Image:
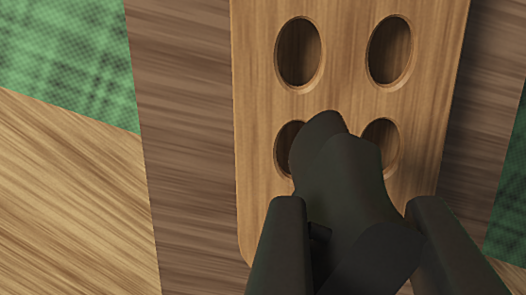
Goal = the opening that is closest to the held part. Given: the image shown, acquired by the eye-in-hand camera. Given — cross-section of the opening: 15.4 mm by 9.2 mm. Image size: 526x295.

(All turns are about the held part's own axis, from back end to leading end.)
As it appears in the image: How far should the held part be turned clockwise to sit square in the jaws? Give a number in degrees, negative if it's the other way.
-28
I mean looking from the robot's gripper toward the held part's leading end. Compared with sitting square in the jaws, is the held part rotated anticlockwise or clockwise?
clockwise
